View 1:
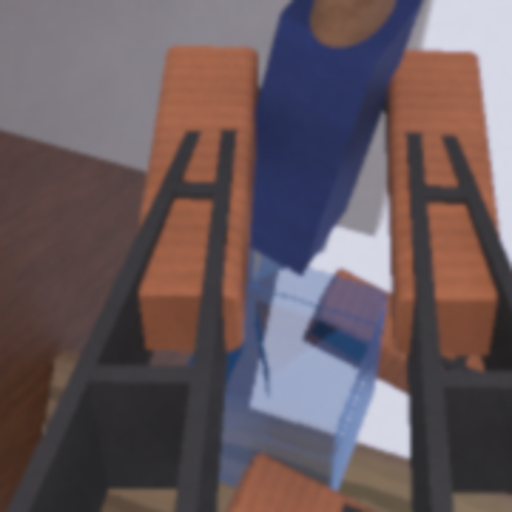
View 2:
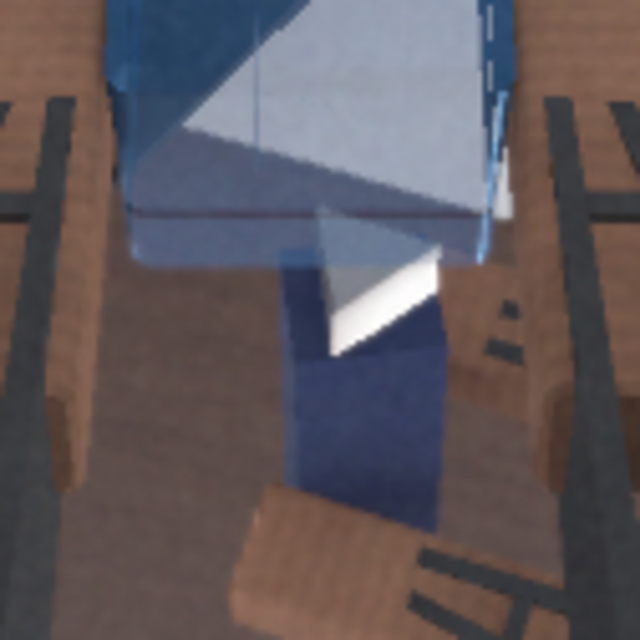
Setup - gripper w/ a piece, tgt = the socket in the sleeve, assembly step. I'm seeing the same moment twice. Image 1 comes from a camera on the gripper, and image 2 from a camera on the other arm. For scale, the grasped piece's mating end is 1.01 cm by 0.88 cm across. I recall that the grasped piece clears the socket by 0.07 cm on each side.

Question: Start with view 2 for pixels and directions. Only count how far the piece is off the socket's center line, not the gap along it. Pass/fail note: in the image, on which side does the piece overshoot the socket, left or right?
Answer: Right
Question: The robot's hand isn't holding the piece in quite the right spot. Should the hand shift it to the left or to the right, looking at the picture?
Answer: It should shift it to the left.
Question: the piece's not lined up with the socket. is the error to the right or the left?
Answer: to the right
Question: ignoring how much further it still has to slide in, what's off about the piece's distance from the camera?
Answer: it's too far
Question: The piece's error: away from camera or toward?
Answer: Away from the camera.
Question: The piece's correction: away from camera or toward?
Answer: Toward the camera.
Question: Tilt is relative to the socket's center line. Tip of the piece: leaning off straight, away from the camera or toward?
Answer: Away
